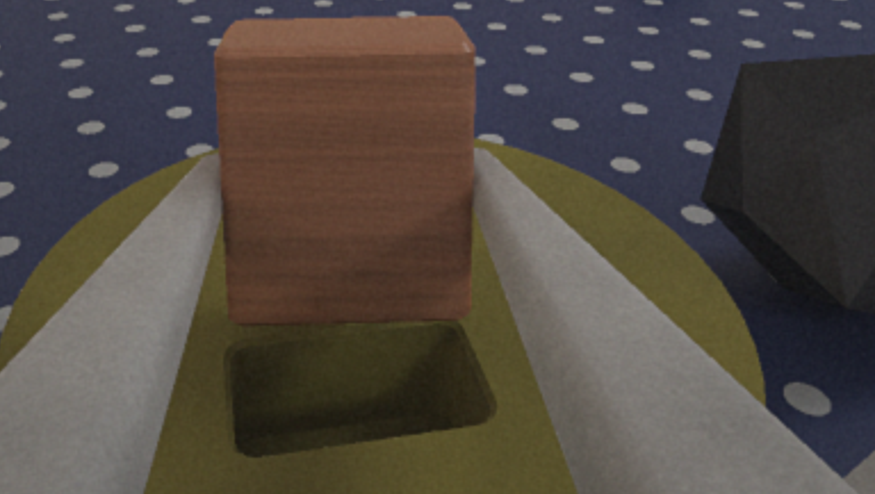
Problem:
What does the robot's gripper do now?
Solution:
Tilt the gripped insert's upper end 8 degrees toward the viewer, pivoting on its bottom. Twist it 9 degrees anticlockwise, as seen from its upper end. Shift the gripped insert 1.2 mm to the right and 8.7 mm toward the viewer. Then guide it straight in.
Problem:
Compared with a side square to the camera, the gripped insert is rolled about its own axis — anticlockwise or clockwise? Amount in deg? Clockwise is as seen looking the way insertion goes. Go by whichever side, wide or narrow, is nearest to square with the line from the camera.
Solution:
1 degree anticlockwise
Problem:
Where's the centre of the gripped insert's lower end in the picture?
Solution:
[348, 291]
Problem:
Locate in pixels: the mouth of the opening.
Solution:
[355, 378]
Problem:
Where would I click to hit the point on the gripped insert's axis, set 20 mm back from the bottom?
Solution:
[346, 178]
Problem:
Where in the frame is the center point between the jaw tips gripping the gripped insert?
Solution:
[346, 162]
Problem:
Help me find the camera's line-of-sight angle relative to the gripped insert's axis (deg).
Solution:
60
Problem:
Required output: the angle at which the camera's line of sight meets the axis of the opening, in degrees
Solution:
46
